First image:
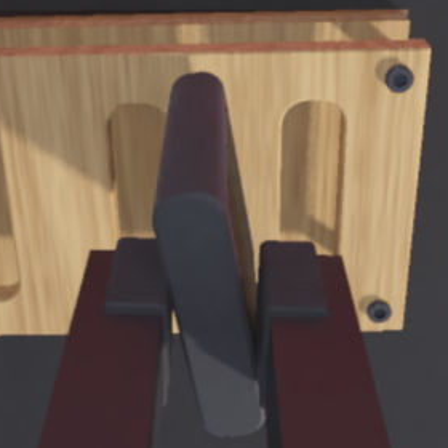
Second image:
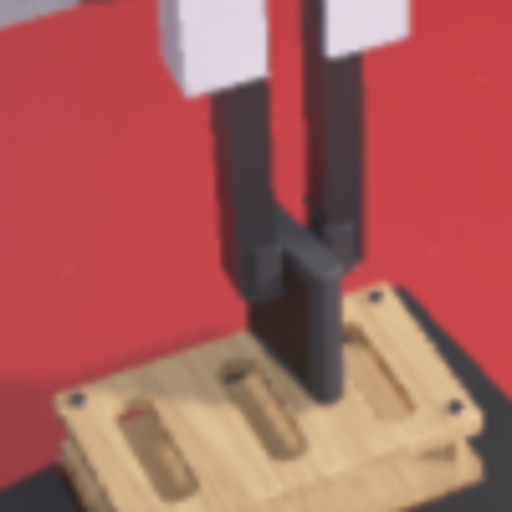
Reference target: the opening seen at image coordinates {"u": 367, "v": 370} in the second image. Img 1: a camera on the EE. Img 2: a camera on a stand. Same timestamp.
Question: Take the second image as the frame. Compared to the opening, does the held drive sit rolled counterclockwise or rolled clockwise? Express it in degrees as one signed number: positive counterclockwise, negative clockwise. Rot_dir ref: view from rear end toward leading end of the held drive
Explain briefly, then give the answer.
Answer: Across its leading end, its midline runs from [282, 369] to [307, 356]
Matched to the opening, that would run from [281, 367] to [308, 358]
So it's rolled about 9° counterclockwise
So: +9
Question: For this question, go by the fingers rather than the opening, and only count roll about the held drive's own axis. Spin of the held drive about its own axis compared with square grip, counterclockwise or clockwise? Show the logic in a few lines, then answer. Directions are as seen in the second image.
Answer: Across its leading end, its midline runs from [282, 369] to [307, 356]
Square in the fingers, that would run from [281, 367] to [308, 358]
So it's rolled about 12° counterclockwise
So: Counterclockwise
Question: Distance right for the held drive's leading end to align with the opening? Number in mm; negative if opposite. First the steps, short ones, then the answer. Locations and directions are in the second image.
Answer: Leading end at [295, 362], opening at [367, 370]
Gap along the axis ≈ 3.9 mm
Pushed straight in, it lands at [295, 372]
Its miss has a component of 72.4 px left
Scale that way ≈ 3.43 px/mm
Offset = 72.4 / 3.43 = 21.1 mm
So: +21.1
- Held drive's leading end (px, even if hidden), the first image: [214, 174]
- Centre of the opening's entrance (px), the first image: [310, 204]
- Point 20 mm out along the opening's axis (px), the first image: [320, 253]
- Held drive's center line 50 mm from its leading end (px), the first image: [212, 320]
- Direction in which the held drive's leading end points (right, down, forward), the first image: [0.01, -0.48, 0.88]
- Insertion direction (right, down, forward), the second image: [0.00, 0.70, 0.71]
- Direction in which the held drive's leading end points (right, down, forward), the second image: [-0.01, 0.70, 0.72]
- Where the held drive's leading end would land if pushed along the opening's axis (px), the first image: [214, 166]
